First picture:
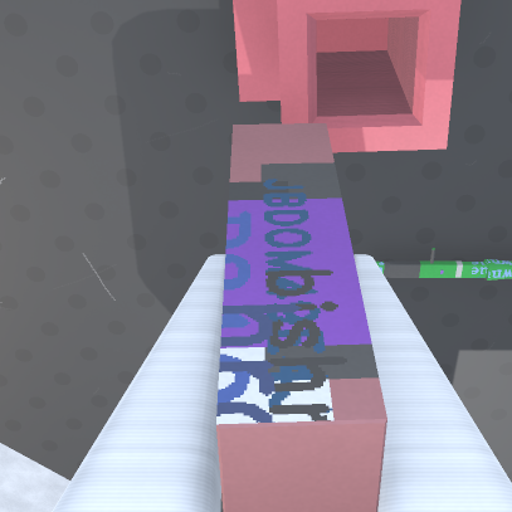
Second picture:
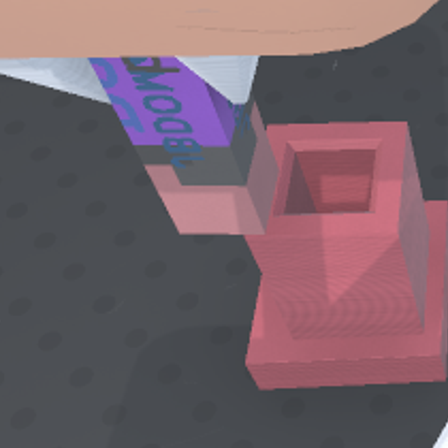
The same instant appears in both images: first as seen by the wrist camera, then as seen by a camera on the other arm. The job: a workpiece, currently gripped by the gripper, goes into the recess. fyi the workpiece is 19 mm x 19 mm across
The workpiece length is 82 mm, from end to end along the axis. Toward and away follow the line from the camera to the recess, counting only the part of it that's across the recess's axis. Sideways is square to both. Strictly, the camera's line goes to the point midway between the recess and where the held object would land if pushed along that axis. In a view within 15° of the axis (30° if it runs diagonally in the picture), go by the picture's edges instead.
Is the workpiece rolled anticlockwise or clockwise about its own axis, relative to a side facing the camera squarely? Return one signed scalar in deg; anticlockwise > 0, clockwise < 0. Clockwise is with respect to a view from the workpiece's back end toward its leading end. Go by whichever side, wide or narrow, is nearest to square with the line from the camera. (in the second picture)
-27.9
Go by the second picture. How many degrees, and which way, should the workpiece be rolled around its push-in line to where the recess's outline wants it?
1.6° counterclockwise.
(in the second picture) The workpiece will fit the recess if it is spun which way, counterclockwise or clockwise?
counterclockwise
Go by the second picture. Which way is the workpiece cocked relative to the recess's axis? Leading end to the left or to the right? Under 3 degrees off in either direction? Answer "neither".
neither
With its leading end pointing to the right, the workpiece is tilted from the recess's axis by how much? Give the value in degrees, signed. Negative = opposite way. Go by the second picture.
-1.3
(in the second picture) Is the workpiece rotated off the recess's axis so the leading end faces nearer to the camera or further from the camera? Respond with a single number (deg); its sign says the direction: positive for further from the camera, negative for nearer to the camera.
1.3
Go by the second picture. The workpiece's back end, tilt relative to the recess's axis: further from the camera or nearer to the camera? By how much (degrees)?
1.3 degrees nearer
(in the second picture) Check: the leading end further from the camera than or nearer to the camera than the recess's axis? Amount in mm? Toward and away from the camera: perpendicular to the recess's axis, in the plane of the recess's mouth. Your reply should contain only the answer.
7.1 mm nearer
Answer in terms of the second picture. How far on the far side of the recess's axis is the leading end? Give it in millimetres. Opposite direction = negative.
-7.1
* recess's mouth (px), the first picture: (367, 71)
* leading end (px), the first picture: (280, 165)
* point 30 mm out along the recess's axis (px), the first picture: (384, 129)
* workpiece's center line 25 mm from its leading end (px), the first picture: (284, 227)
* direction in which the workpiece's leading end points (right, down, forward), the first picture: [-0.04, -0.55, 0.83]
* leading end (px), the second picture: (231, 202)
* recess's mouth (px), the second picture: (329, 175)
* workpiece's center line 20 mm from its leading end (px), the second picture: (207, 146)
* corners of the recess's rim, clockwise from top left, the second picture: (293, 146), (374, 143), (367, 206), (281, 209)
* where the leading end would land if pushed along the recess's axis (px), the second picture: (243, 228)
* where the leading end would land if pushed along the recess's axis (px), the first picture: (280, 144)
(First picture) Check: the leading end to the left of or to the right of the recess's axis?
left
